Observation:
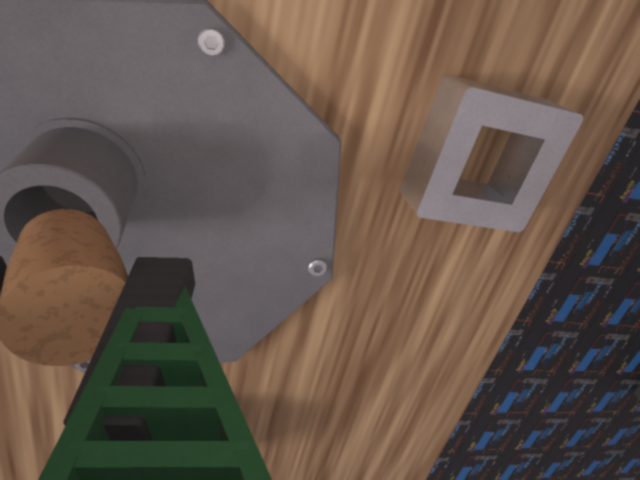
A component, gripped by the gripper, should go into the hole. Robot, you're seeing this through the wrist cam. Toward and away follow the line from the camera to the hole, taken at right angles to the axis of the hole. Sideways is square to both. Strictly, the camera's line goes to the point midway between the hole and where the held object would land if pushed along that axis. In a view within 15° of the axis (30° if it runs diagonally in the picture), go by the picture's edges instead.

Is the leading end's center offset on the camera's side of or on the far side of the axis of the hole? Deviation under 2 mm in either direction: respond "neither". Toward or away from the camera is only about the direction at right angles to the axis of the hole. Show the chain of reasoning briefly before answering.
Leading end at (65, 244), hole at (53, 224)
Gap along the axis ≈ 12.9 mm
Pushed straight in, it lands at (82, 214)
Its miss has a component of 21.6 px towards the camera
Scale that way ≈ 3.84 px/mm
Offset = 21.6 / 3.84 = 5.6 mm
Final answer: Camera's side
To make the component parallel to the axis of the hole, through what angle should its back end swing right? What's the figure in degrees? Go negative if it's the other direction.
-14
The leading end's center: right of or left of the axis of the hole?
Right
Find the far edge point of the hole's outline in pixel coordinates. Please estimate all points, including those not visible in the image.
(35, 254)
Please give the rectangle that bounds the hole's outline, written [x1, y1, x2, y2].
[3, 185, 99, 259]
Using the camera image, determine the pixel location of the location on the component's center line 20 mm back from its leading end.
(70, 304)
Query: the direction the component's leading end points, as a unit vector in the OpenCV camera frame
[-0.46, -0.49, 0.74]
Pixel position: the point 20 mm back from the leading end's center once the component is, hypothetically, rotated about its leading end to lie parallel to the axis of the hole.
(30, 310)
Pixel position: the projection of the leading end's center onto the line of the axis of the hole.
(33, 256)
